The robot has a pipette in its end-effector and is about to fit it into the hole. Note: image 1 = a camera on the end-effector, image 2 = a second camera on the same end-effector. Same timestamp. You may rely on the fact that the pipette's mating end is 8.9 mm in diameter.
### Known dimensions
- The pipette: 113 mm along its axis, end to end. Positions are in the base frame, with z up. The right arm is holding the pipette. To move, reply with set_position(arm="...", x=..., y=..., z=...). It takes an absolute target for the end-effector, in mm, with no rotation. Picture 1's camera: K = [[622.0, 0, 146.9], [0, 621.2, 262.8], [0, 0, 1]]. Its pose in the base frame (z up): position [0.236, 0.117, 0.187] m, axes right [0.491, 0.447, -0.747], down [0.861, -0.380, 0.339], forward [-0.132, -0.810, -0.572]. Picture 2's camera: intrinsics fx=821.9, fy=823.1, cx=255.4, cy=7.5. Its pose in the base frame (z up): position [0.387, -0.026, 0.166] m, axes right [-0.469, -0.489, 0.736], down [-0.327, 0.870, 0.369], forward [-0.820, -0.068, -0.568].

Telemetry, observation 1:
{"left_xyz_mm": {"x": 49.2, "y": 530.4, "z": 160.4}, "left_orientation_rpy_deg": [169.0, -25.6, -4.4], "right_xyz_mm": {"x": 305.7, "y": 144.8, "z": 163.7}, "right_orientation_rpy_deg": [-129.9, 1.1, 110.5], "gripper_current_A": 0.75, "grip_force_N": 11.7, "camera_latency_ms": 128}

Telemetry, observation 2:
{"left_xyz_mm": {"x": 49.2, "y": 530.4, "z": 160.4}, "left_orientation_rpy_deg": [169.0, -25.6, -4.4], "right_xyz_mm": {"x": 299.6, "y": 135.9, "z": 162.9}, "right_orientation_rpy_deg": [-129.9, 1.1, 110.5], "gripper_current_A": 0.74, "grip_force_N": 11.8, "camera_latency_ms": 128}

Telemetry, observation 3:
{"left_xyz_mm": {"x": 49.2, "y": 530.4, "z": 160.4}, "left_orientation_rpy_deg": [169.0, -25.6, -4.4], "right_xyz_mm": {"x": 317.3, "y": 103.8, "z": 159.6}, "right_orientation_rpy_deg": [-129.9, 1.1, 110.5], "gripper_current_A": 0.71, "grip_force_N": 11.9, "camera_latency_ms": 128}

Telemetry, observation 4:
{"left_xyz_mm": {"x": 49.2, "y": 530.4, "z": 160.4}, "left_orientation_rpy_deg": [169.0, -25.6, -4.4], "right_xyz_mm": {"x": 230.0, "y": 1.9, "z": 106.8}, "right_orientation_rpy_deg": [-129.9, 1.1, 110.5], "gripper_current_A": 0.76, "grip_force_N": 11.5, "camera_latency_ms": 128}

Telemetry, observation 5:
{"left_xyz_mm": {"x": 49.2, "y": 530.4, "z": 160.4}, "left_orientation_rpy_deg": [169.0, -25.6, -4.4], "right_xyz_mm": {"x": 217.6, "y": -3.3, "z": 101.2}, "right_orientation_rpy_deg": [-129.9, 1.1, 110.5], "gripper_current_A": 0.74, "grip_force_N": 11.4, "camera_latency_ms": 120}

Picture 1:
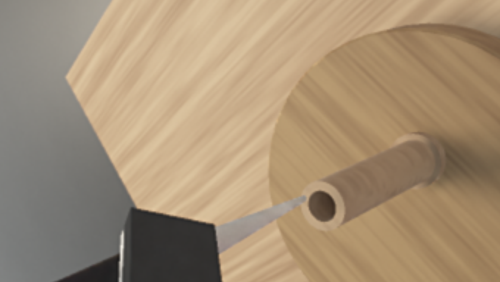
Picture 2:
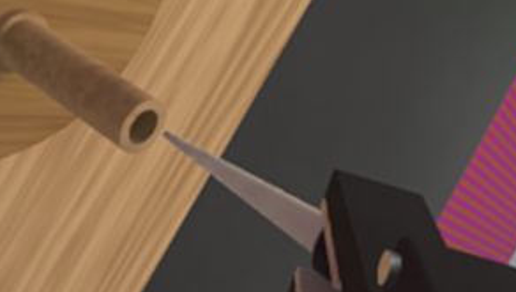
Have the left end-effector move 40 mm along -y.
set_position(arm="left", x=49.2, y=490.4, z=160.4)
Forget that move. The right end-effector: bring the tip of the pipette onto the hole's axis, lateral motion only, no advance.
set_position(arm="right", x=222.1, y=-2.4, z=101.2)
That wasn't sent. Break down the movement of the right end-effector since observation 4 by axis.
{"x": -12.4, "y": -5.2, "z": -5.6}
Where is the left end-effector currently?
{"x": 49.2, "y": 530.4, "z": 160.4}
